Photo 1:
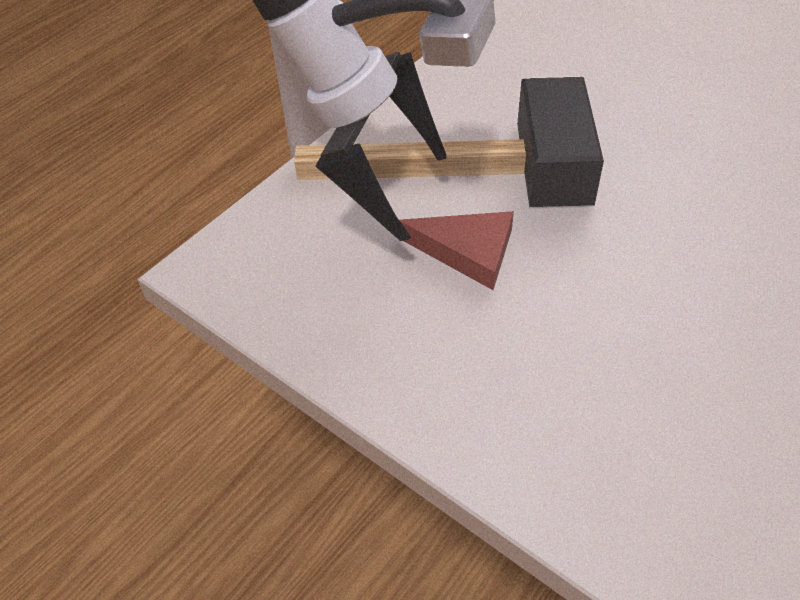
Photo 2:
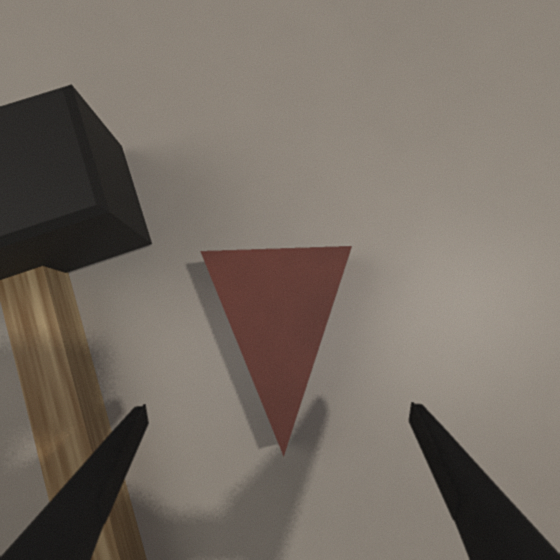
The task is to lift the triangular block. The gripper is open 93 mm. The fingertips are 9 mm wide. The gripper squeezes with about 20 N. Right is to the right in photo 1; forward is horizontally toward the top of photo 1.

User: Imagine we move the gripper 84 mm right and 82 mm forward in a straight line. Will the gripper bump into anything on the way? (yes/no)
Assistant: yes
